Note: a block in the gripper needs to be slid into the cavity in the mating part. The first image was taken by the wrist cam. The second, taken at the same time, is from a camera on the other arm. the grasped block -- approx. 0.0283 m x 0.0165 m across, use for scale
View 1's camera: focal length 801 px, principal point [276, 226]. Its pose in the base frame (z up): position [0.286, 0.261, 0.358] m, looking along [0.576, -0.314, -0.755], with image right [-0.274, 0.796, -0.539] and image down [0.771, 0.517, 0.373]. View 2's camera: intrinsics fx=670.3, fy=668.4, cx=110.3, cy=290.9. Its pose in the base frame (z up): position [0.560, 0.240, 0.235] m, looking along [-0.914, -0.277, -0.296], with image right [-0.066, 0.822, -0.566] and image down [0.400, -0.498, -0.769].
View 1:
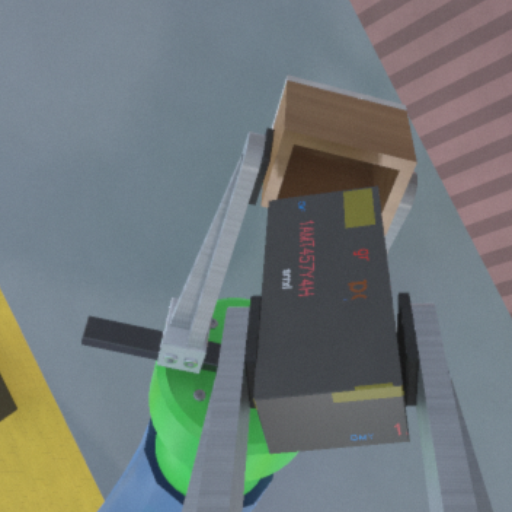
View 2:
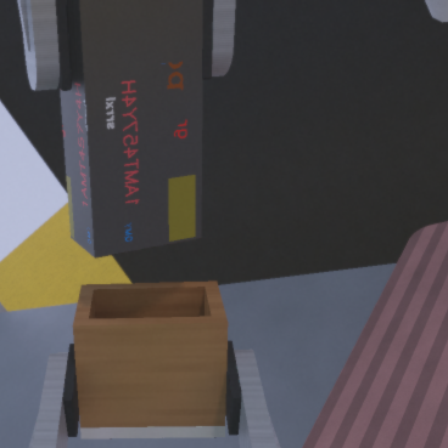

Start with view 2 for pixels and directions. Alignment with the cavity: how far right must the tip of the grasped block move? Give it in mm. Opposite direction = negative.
3

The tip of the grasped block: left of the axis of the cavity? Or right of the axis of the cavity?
Left

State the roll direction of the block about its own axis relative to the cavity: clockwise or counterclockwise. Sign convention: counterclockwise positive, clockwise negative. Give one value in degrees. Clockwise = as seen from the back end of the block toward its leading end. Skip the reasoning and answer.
25

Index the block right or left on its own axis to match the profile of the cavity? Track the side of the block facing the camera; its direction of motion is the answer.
Left

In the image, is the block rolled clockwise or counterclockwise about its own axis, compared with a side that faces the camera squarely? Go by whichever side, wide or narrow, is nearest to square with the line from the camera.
Counterclockwise

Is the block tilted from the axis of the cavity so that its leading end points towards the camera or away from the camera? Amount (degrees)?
0°

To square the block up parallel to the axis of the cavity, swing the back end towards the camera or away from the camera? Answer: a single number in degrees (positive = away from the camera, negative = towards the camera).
0

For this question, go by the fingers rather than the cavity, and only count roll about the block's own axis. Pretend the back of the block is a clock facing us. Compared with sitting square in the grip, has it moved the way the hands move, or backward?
It has moved backward, 7°.

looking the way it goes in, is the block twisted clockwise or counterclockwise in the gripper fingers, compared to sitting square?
counterclockwise
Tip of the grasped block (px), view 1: [327, 218]
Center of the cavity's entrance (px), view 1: [337, 184]
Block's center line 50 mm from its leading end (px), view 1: [331, 357]
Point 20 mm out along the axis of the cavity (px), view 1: [339, 227]
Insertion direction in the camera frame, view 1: [0.04, -0.59, 0.81]
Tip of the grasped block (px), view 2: [135, 238]
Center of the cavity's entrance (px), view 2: [149, 302]
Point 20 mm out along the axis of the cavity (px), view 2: [147, 228]
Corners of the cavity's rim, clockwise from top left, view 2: [93, 289], [204, 286], [211, 316], [88, 318]
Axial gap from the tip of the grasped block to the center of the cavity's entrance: 17 mm
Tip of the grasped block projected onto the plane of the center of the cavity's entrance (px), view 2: [137, 302]
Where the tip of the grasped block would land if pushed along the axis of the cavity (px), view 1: [326, 182]

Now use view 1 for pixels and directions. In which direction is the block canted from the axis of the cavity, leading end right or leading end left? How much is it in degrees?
0°

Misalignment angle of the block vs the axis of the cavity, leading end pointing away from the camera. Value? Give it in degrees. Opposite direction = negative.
0

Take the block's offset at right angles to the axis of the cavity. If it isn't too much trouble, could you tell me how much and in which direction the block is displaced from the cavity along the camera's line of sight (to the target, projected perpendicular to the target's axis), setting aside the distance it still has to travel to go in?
1 mm toward the camera
